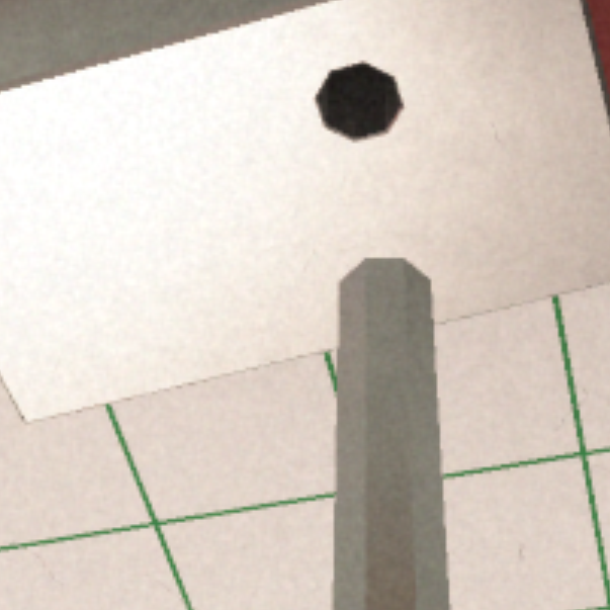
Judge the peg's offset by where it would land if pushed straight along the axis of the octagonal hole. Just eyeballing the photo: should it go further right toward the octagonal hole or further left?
It should go further left.

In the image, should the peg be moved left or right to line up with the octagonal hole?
Left
